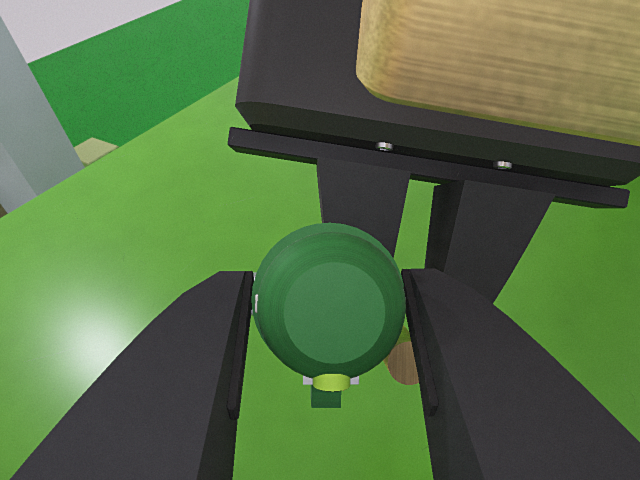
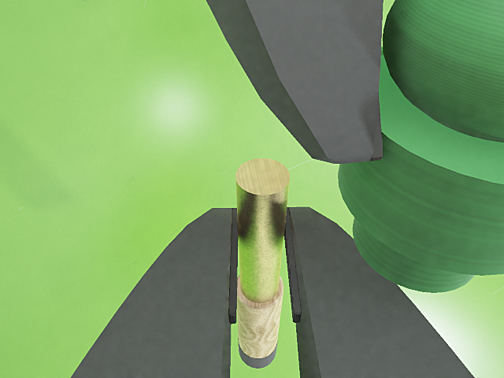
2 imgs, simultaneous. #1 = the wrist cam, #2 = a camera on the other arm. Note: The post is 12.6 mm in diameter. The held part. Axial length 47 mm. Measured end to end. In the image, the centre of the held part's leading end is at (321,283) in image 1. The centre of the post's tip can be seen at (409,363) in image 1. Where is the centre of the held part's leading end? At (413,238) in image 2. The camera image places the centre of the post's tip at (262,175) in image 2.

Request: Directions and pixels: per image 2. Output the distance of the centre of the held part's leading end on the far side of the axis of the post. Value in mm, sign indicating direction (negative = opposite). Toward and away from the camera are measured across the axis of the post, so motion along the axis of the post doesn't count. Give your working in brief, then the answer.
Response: Image 2: leading end at (413,238), post at (262,175)
Image 1: leading end at (321,283), post at (409,363)
Let g be the gap along the axis, d the offset away from image 2's camera, and s the offset to the right in image 2
s ≈ 33.2 mm
In image 2 it looks -11.4 mm out along the axis: 0.73 g + 0.65 d - 0.18 s = -11.4
In image 1 it looks -6.7 mm across the axis (right is positive): -0.9 d - 0.44 s = -6.7
Solving: g = 0.4 mm, d = -8.8 mm
Final answer: -8.8

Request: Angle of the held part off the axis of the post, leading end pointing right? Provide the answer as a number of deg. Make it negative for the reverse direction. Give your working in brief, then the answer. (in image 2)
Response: Leading end at (413,238)
30 mm back along its center line: (481,104)
If it were straight, that would be at (484,102)
The difference has a component of 3.7 px left
At about 8.24 px/mm, that's 3.7 / 8.24 = 0.4 mm
Its tail end leans asin(0.4 / 30) = 1° that way, so its leading end points right
Final answer: 1
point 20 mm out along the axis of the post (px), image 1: (427,388)
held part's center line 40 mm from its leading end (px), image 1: (332,306)
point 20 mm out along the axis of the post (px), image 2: (265,99)
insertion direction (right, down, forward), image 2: [0.00, 0.71, 0.71]
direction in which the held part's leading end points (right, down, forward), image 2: [0.02, 0.70, 0.72]
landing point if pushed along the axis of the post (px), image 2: (411,241)
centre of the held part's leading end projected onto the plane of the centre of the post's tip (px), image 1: (321,282)
